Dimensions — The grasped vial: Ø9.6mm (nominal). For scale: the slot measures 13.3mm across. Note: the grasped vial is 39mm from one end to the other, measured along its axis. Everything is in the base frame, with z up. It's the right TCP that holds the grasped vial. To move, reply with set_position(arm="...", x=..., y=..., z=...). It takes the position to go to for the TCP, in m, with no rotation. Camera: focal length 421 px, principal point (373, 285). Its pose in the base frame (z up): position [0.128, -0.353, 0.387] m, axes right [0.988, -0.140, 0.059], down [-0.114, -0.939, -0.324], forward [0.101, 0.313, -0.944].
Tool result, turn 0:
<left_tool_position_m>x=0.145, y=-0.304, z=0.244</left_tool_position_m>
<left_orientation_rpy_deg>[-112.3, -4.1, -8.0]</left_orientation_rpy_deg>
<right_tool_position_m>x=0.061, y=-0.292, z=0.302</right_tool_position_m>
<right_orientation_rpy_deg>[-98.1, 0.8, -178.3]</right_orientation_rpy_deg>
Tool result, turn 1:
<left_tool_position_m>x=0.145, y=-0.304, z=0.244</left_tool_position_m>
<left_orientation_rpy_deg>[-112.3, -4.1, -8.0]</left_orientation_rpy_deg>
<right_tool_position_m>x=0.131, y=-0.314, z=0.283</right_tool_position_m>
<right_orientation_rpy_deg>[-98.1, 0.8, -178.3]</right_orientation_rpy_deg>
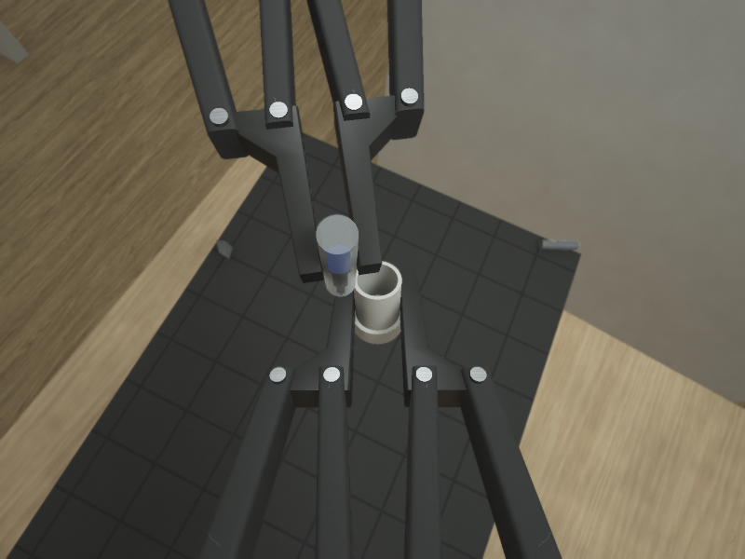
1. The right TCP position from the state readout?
x=0.131, y=-0.314, z=0.283

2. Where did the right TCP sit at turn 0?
x=0.061, y=-0.292, z=0.302

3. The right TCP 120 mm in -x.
set_position(arm="right", x=0.011, y=-0.314, z=0.283)
